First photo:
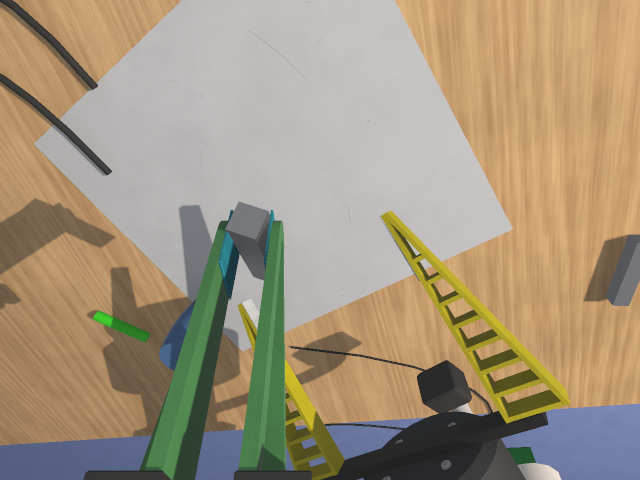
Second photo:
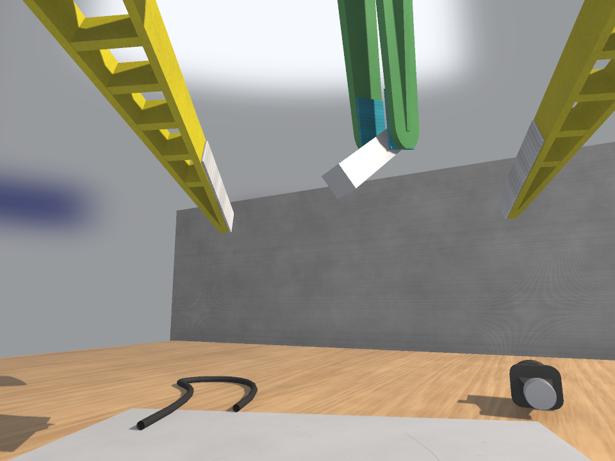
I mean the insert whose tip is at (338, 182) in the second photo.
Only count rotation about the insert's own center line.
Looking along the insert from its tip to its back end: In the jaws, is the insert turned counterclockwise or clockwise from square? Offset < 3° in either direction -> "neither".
Counterclockwise
